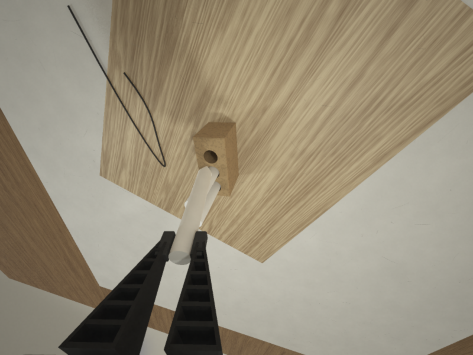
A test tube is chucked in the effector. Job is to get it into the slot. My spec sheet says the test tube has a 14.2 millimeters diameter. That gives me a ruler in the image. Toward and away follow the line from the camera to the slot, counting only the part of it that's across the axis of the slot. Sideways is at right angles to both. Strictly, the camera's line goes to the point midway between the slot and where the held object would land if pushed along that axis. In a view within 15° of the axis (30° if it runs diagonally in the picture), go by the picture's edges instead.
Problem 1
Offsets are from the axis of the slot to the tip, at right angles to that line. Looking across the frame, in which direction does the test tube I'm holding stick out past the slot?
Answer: To the right.
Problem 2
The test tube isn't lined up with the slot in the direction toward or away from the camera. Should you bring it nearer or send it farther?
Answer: Nearer
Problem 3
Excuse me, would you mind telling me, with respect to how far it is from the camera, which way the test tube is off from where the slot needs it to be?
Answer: Too far from the camera
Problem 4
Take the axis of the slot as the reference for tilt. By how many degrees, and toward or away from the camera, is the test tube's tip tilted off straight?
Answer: 7 degrees, away from the camera.
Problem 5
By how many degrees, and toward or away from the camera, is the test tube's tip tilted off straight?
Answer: 7 degrees, away from the camera.
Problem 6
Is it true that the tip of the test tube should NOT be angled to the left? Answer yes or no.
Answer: yes
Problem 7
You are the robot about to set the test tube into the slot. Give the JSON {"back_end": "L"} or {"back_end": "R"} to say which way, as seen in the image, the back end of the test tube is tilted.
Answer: {"back_end": "R"}
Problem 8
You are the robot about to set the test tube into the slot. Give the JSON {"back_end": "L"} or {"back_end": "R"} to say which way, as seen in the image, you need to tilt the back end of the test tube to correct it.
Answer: {"back_end": "L"}
